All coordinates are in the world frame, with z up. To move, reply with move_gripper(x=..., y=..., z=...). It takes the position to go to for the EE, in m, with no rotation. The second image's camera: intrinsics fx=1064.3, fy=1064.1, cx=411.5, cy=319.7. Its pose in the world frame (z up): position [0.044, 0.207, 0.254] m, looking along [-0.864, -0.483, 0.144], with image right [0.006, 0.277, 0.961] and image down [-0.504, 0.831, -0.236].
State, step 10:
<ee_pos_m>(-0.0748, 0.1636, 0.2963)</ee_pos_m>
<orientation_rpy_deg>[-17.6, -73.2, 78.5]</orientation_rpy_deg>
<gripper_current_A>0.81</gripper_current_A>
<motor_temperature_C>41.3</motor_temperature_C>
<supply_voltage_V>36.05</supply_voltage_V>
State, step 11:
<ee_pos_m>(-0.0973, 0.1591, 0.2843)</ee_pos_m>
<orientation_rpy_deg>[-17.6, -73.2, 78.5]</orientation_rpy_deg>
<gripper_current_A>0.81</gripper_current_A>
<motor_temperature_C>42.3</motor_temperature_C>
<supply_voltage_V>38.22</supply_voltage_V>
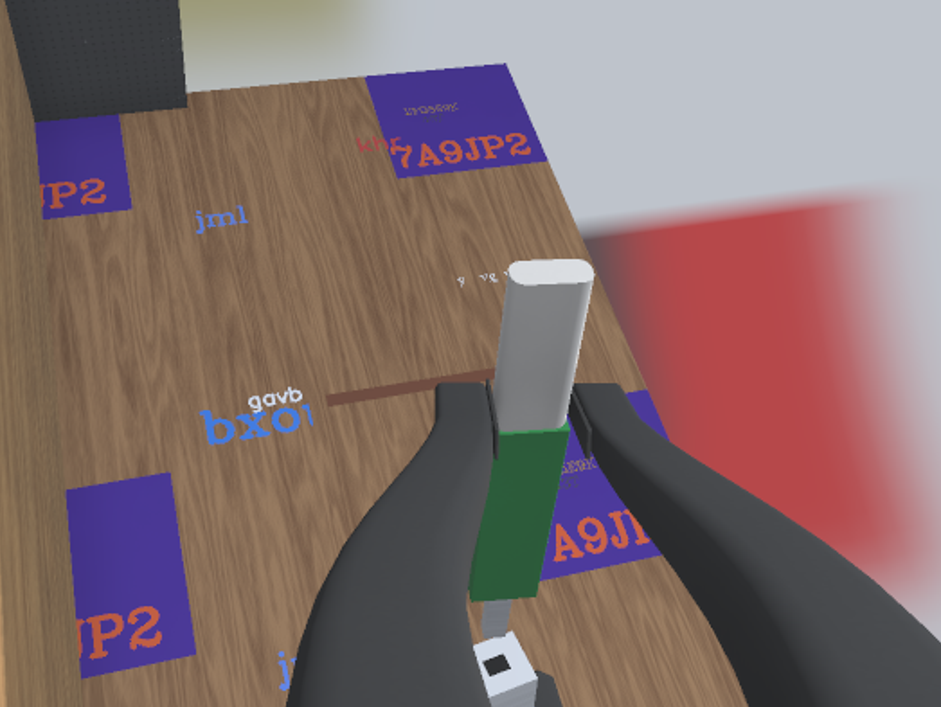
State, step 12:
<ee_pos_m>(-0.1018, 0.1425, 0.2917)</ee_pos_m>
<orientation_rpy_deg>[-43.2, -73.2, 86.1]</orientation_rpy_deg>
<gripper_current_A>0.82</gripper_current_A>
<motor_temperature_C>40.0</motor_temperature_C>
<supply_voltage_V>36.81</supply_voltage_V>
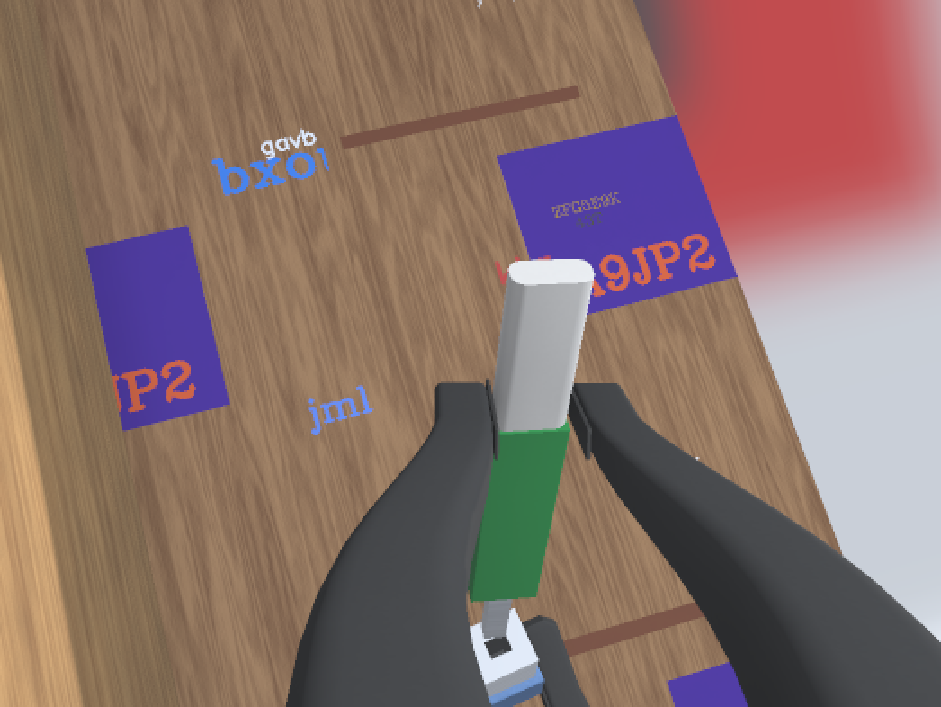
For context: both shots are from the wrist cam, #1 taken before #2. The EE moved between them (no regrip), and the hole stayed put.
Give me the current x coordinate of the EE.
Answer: -0.1018

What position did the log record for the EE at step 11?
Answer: (-0.0973, 0.1591, 0.2843)
